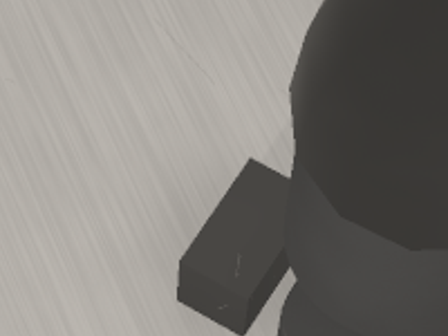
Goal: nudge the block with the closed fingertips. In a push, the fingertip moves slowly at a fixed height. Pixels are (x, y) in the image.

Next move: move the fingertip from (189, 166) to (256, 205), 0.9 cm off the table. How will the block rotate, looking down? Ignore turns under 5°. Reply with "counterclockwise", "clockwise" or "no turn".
clockwise
